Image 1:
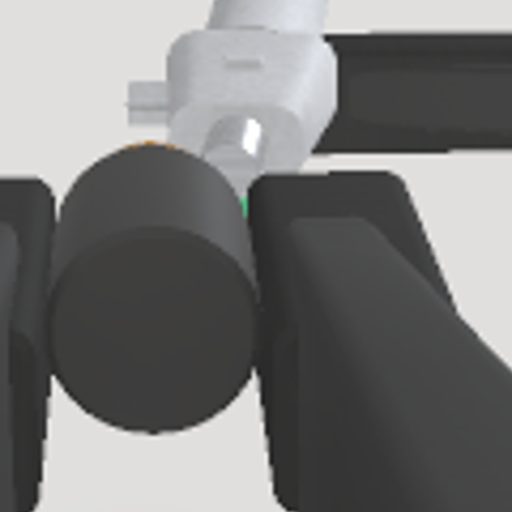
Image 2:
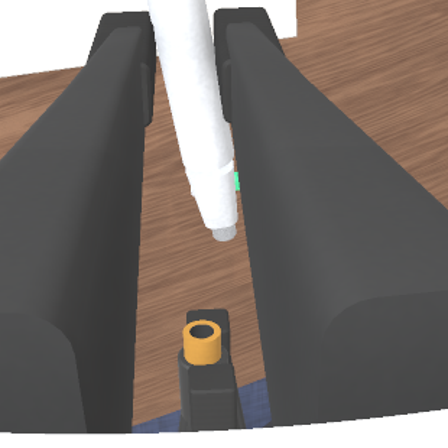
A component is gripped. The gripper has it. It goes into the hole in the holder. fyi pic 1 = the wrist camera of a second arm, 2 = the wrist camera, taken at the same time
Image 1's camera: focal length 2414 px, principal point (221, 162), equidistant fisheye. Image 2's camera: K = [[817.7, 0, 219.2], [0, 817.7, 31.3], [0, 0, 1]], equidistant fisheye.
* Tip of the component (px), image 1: (228, 173)
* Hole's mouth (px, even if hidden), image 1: (151, 207)
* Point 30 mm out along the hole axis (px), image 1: (149, 95)
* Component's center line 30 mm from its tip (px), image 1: (264, 30)
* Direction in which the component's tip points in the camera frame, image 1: [-0.10, 0.39, -0.91]
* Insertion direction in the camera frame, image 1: [0.03, 0.25, -0.97]
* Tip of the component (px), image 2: (224, 234)
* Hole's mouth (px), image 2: (201, 331)
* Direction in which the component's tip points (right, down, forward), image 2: [0.17, 0.90, 0.41]
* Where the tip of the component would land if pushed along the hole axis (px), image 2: (227, 345)
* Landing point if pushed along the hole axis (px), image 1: (245, 288)
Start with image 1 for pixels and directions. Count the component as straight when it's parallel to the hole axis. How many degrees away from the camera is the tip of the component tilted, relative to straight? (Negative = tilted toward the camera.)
8°
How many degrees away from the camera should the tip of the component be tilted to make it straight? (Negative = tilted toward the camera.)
-8°
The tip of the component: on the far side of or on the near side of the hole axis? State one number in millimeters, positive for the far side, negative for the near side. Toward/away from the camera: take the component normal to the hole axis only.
6
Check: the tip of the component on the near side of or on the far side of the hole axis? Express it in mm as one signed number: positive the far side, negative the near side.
6
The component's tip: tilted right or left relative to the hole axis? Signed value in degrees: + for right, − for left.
-8
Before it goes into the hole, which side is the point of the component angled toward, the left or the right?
It's angled toward the left.
